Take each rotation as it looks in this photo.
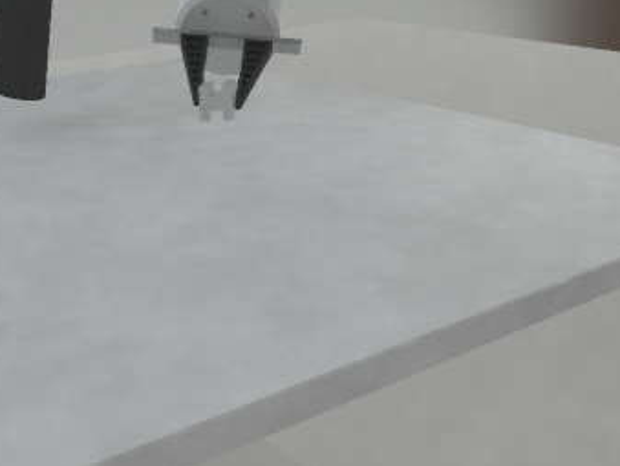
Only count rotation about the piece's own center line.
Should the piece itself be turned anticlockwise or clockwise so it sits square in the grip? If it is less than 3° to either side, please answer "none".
clockwise
